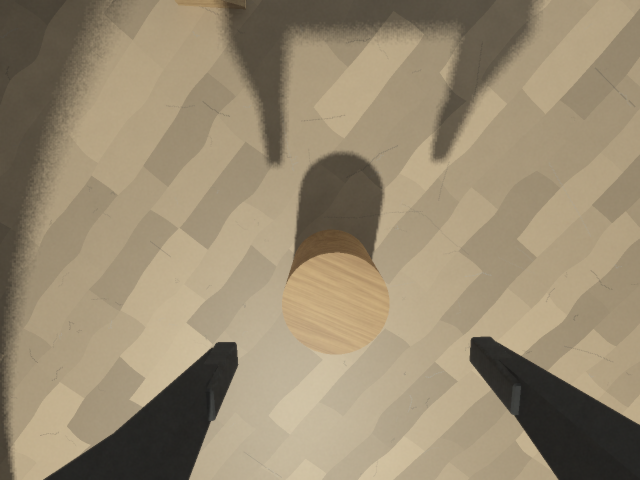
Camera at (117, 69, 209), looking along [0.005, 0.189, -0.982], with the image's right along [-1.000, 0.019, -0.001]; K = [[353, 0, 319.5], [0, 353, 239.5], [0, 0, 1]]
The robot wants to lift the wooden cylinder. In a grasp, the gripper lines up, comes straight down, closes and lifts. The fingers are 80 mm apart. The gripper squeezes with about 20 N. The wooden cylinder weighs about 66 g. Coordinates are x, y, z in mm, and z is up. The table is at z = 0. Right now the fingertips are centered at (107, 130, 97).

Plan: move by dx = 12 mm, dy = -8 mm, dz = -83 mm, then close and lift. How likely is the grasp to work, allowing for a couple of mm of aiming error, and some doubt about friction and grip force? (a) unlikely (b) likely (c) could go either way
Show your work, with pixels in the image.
Open fingertips: (249, 267) and (389, 264)
Their height above the table: 14 mm
Way in: clear.
The fingers overlap it by 48 mm from their tips.
Width at the pads: 46 mm
Once gripped, the pads press on it head-on.
Weight: about 66 g
Center of mass: (333, 283), 5 mm horizontally from the middle of where it's gripped
The pads can hold that.
Answer: b

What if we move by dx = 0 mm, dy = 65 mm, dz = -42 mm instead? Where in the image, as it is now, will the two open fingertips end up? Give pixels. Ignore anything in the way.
(265, 431) and (426, 428)

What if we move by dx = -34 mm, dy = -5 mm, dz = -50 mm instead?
(331, 290) and (498, 286)
